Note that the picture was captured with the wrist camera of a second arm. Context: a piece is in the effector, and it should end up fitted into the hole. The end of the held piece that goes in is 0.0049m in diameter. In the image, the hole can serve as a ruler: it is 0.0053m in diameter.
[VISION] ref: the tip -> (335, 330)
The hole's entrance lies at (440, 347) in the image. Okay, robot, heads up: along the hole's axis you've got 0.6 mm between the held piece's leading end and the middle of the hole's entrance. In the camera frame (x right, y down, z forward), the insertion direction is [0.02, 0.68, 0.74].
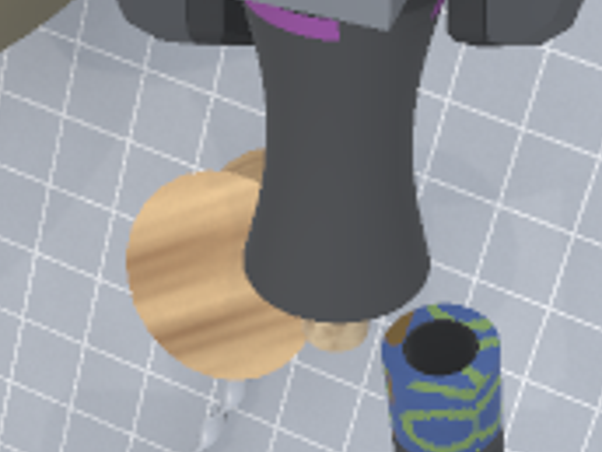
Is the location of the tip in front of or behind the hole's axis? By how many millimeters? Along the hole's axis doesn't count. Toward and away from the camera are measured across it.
2 mm behind
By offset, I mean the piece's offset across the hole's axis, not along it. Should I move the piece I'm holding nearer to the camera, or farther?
I should move it nearer.
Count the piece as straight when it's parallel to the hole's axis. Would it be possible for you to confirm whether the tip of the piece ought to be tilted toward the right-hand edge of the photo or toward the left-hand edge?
It ought to be tilted toward the right-hand edge.
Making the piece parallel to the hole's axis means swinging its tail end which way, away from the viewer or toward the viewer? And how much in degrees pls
3° toward
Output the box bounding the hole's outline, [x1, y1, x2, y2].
[405, 320, 476, 374]
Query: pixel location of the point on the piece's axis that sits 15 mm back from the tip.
(339, 171)
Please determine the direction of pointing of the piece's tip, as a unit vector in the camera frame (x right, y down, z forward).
[-0.10, 0.72, 0.69]
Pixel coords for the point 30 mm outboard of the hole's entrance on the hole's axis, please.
(413, 9)
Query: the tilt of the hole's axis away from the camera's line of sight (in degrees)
42
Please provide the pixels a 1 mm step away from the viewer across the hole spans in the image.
10.1
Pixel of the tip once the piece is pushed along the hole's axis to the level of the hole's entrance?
(336, 336)
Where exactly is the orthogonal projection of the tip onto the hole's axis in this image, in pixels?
(440, 341)
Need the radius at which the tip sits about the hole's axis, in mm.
8
